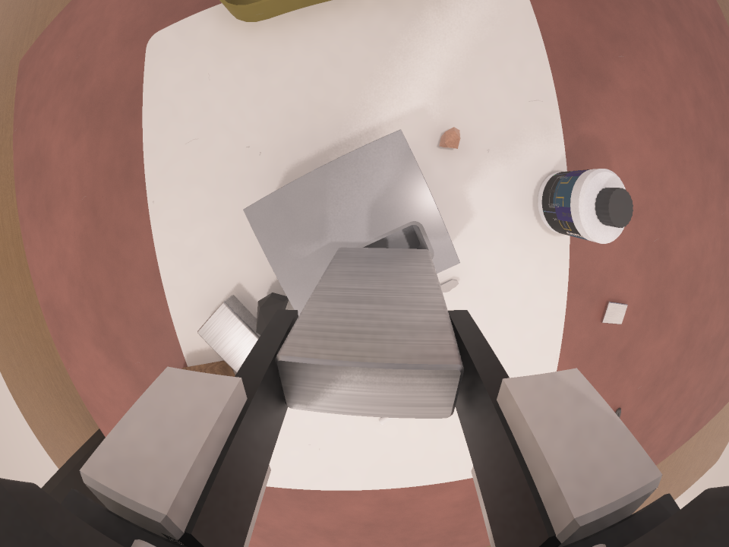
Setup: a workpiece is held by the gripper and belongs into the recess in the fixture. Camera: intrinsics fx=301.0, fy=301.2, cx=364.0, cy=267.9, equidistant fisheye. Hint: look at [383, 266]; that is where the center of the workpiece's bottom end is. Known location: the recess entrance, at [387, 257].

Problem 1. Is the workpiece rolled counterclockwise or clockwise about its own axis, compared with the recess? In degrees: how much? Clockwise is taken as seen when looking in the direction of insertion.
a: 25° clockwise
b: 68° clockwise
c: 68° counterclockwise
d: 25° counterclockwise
a
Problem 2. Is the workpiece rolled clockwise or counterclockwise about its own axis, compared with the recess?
clockwise
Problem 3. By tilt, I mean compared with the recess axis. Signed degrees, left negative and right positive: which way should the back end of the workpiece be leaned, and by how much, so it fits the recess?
+4°
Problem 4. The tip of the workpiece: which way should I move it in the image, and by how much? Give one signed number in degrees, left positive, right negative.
4°
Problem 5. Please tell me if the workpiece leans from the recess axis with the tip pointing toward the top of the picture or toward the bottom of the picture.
up
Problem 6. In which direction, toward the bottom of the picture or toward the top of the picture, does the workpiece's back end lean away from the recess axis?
down
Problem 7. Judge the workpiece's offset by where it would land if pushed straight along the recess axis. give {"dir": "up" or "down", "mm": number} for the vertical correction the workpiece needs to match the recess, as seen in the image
{"dir": "down", "mm": 1.2}
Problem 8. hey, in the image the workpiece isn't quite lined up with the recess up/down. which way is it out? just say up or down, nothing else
up
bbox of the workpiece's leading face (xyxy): [339, 248, 428, 283]
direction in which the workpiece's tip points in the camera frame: [0.10, -0.37, 0.92]
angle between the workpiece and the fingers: 6°
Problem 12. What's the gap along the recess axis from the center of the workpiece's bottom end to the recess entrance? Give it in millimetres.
Unclear from nearly end-on: roughly 15 to 31 mm. A look from the side would help.
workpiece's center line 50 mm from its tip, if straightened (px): [388, 306]
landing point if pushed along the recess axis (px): [381, 254]
